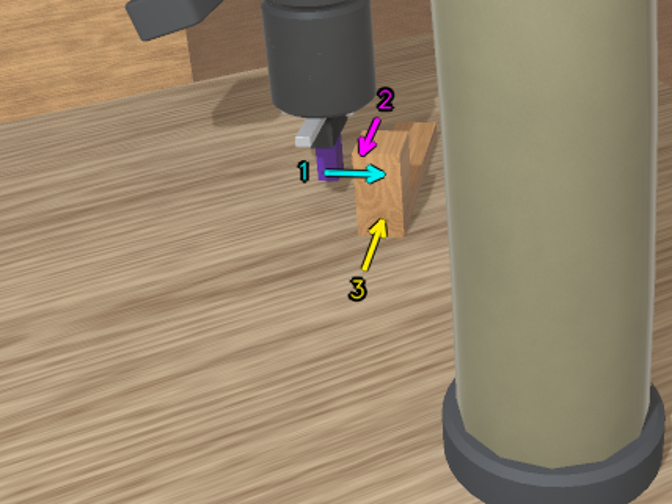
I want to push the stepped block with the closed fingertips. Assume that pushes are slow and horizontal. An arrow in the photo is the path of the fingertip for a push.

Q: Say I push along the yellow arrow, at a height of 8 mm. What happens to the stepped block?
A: It slides along with almost no turn.
